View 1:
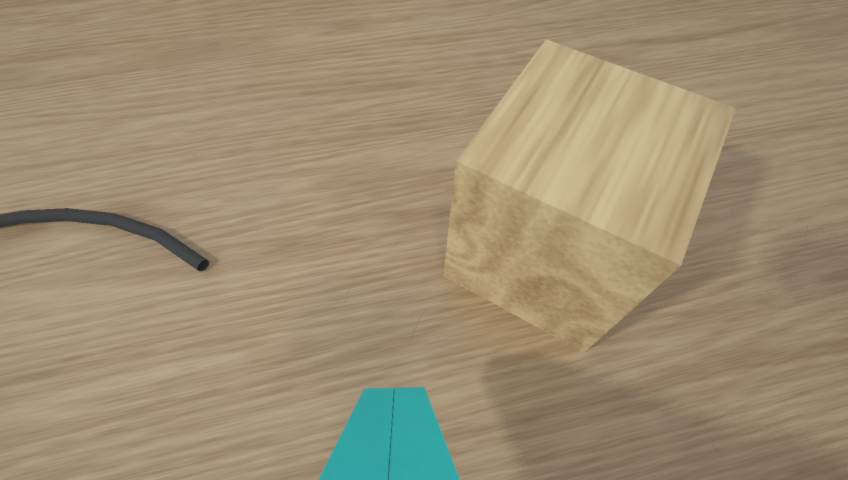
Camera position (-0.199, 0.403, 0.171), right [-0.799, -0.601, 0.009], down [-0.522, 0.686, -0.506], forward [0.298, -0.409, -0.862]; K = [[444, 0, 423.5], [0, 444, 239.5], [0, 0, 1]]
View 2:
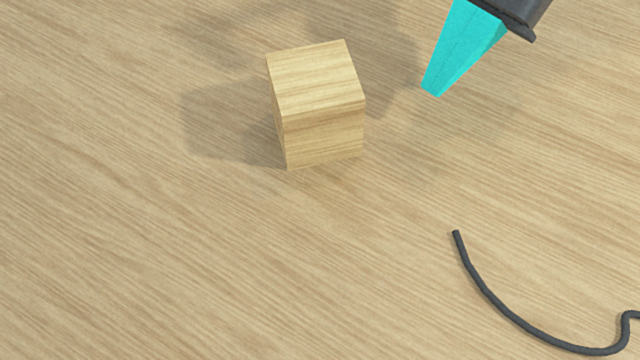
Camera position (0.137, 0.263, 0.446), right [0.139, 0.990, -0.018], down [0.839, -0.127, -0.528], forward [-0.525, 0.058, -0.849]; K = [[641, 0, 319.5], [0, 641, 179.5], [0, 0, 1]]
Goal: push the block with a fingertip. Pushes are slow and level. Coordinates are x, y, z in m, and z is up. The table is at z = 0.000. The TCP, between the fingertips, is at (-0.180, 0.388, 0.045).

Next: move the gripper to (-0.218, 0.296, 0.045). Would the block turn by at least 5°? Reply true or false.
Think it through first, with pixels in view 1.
The push goes from (395, 396) to (661, 238).
In view 1, it goes mostly right.
The center of mass is at (566, 205). Projected to the push's height, it's at (572, 192).
The push's line passes below the center of mass.
Pushing right, below the center of mass, turns it counterclockwise.
Answer: true
